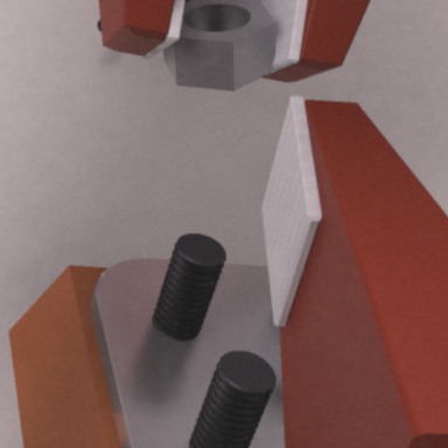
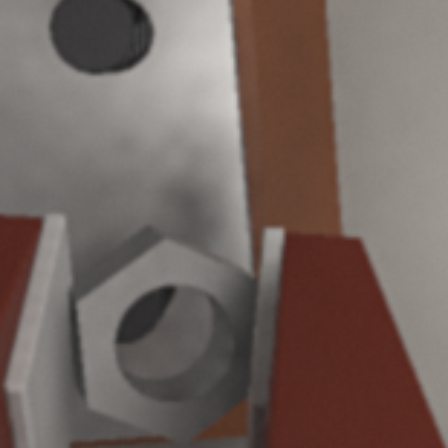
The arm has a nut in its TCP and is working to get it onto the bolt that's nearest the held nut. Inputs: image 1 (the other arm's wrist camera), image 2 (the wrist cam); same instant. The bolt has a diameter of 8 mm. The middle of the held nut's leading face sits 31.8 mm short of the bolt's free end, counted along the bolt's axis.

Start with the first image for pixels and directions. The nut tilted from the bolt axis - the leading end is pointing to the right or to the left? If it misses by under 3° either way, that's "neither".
Right

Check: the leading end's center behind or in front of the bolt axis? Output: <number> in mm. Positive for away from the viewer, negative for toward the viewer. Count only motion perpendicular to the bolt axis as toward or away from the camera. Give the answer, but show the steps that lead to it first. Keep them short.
The first image: leading end at (218, 66), bolt at (201, 248)
The second image: leading end at (156, 323), bolt at (119, 304)
Let g be the gap along the axis, d the offset away from the first image's camera, and s the offset to the right in the first image
s ≈ -5.4 mm
In the first image it looks 22.8 mm out along the axis: 0.82 g + 0.57 d + 0.01 s = 22.8
In the second image it looks -0.6 mm out along the axis: 0.21 g + 0.92 d + 0.34 s = -0.6
Solving: g = 32.0 mm, d = -6.0 mm
Answer: -6.0
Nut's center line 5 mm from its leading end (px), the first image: (217, 30)
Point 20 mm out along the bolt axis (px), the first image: (239, 135)
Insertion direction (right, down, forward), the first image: [-0.22, 0.82, 0.53]
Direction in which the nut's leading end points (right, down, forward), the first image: [0.07, 0.84, 0.54]
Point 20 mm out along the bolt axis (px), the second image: (86, 345)
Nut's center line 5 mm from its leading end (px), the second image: (170, 338)
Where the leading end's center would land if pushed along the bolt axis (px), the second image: (194, 263)
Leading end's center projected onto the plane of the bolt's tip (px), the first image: (159, 259)

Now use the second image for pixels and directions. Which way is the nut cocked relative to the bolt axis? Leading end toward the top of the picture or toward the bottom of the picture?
Up
